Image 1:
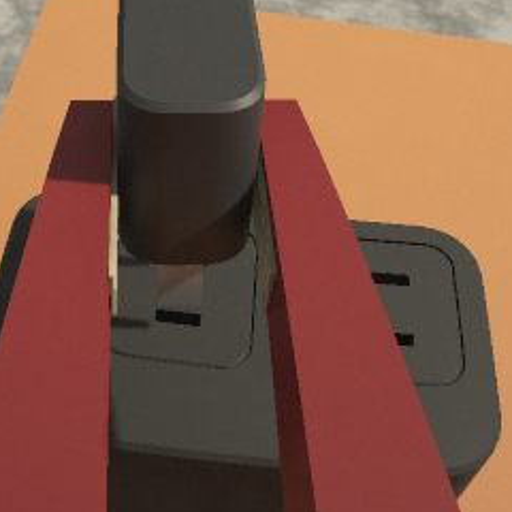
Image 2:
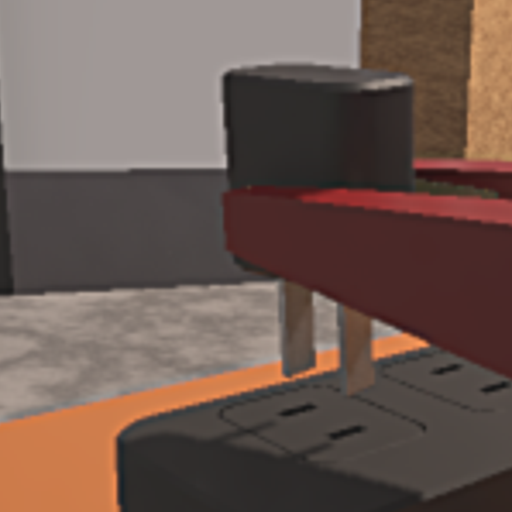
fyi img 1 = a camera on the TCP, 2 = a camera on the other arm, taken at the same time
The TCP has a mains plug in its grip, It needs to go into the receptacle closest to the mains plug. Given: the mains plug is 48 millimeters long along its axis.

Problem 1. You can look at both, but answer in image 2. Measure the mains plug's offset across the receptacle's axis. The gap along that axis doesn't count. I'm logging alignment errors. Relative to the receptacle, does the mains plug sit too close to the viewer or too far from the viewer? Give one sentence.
It sits too close to the viewer.
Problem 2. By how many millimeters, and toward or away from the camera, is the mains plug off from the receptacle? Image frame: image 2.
2.7 mm toward the camera.
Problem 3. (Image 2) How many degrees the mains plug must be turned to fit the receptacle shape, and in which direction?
7° clockwise
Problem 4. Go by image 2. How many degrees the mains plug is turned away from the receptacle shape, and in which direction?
7° counterclockwise
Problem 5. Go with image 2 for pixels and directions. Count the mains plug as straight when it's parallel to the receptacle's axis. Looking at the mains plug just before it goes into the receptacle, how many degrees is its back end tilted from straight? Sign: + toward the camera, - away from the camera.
+2°
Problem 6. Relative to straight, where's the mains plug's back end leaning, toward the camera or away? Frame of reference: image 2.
It's leaning toward the camera.
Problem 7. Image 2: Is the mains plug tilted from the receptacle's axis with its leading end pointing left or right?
right
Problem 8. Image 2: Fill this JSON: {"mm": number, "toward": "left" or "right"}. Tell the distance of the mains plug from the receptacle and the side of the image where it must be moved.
{"mm": 0.9, "toward": "left"}
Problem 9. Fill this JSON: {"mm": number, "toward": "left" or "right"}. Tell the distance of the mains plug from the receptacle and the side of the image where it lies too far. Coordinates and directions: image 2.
{"mm": 0.9, "toward": "right"}
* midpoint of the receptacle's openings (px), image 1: [182, 287]
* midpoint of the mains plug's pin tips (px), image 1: [178, 270]
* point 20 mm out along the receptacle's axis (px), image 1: [194, 209]
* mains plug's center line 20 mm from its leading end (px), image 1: [182, 185]
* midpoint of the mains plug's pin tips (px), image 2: [327, 382]
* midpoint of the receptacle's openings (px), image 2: [321, 421]
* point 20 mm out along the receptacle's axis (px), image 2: [322, 303]
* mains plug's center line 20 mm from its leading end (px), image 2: [323, 261]
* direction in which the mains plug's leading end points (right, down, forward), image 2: [0.00, 0.93, 0.36]
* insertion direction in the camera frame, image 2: [-0.05, 0.95, 0.31]
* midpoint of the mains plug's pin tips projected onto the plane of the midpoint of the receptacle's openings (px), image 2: [327, 427]
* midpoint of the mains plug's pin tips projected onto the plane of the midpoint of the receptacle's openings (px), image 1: [174, 298]
